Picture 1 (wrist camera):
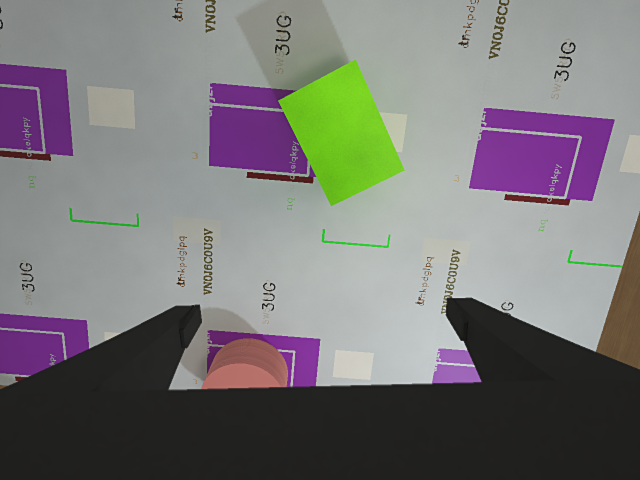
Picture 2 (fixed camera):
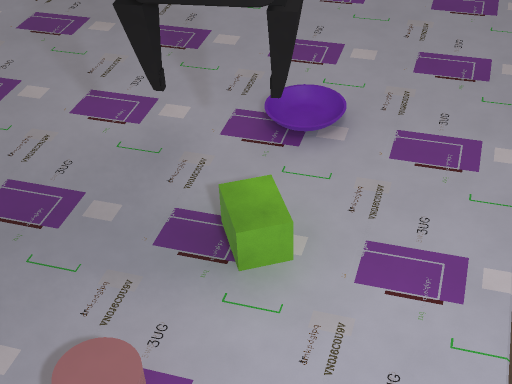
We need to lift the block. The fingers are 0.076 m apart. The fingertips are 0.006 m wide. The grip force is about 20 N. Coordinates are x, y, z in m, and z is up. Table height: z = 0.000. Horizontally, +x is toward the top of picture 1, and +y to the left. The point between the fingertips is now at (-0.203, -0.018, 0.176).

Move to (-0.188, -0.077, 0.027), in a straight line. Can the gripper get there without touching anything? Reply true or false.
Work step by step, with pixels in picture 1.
Path of the gripper's tip: (323, 309) to (415, 183)
Height above the table: 0.176 m to 0.027 m
After 0.144 m, a finger hits the block at (346, 188).
Answer: false
